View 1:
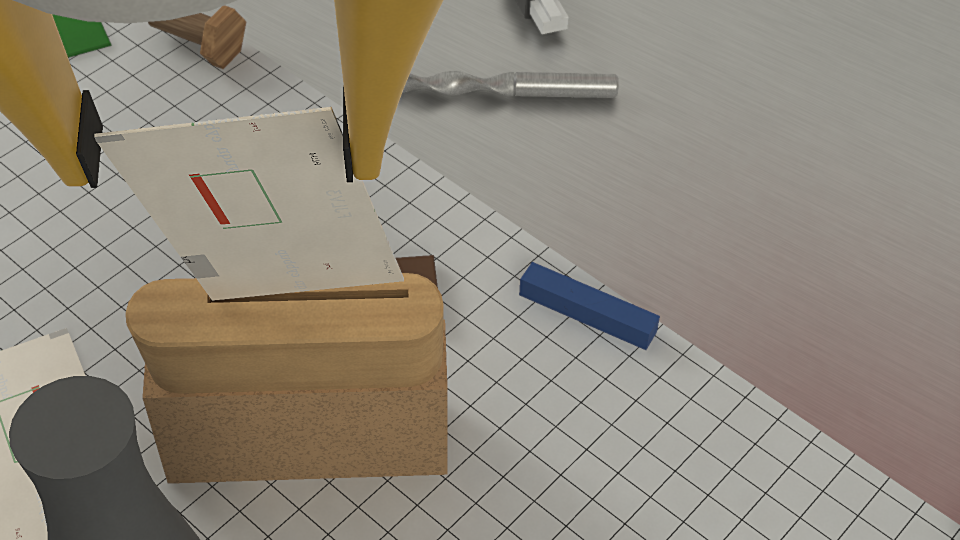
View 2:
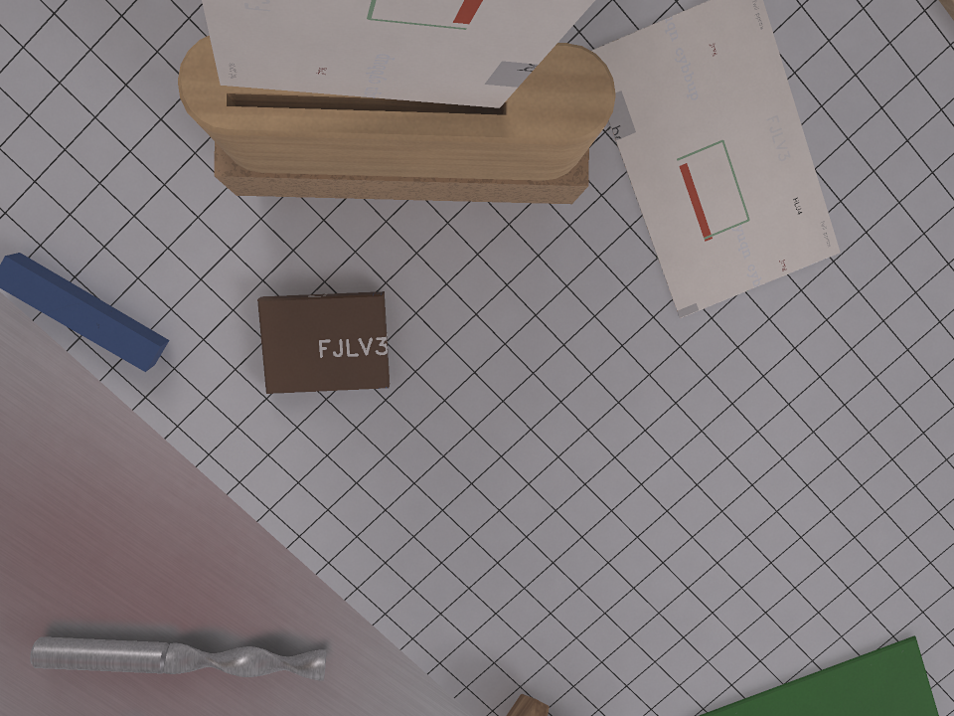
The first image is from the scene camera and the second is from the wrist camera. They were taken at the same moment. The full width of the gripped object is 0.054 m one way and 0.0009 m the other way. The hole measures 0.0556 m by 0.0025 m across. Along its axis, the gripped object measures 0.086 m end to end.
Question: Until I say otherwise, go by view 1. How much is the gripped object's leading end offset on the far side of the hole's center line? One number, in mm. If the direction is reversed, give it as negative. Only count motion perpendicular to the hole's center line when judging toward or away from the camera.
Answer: 0

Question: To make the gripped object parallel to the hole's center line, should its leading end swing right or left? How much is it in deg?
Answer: Left, 9°
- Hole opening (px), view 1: [308, 295]
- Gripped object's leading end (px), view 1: [307, 289]
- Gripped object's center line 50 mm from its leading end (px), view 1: [256, 201]
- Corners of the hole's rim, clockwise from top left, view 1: [207, 294], [408, 289], [408, 297], [207, 302]
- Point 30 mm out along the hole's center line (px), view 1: [298, 245]
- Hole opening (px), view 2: [367, 103]
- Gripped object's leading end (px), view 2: [364, 95]
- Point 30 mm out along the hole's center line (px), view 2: [355, 49]
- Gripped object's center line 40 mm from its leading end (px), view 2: [390, 16]
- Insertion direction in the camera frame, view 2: [-0.06, 0.01, 1.00]
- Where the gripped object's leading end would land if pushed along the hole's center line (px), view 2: [366, 102]
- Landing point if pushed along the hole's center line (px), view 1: [308, 296]
